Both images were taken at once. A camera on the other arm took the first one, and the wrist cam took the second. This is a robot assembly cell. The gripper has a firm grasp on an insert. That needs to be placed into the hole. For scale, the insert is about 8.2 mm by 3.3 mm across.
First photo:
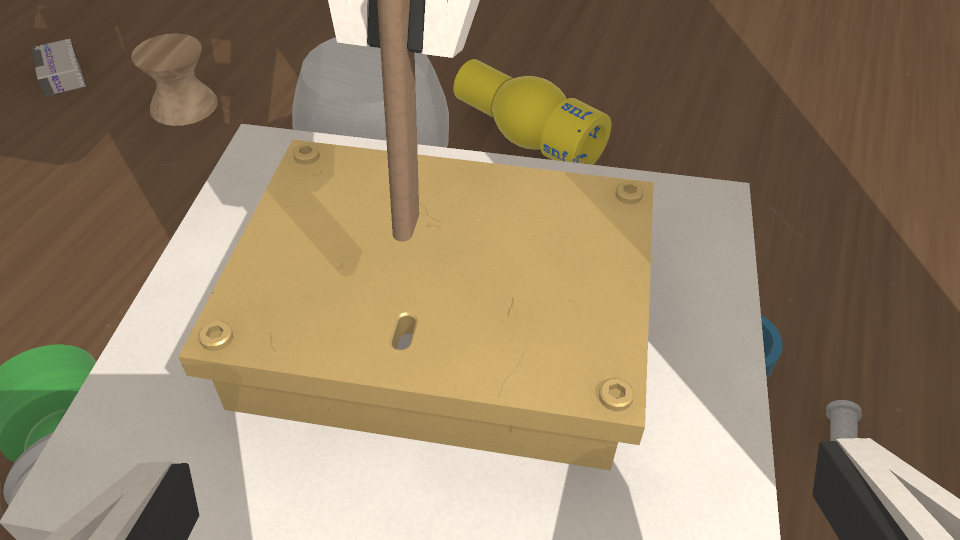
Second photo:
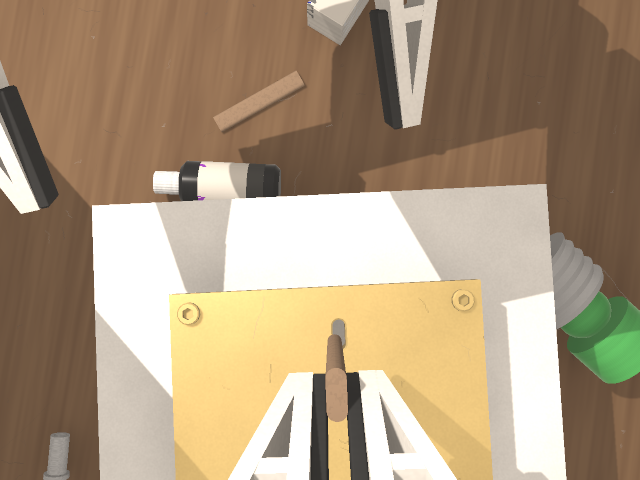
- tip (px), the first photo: (406, 224)
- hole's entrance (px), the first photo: (403, 330)
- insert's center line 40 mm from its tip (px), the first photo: (395, 6)
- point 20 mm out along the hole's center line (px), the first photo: (396, 261)
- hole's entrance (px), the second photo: (339, 334)
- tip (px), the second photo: (335, 352)
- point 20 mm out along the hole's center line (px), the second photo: (342, 344)
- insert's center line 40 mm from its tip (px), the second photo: (336, 388)
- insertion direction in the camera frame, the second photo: [-0.01, 0.05, 1.00]
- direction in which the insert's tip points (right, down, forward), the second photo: [0.02, 0.05, 1.00]
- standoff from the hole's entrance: 29 mm
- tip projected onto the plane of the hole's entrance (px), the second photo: (331, 337)
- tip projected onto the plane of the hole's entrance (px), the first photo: (414, 330)
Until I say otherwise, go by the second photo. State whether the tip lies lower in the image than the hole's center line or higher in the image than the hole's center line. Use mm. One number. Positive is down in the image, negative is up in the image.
1
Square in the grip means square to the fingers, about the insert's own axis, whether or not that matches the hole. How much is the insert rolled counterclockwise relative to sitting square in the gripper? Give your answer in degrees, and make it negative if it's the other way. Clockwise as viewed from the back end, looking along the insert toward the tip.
0
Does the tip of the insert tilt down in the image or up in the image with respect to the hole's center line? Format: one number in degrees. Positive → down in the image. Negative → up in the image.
0
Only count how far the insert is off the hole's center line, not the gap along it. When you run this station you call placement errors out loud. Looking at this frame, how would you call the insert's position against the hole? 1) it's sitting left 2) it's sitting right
1
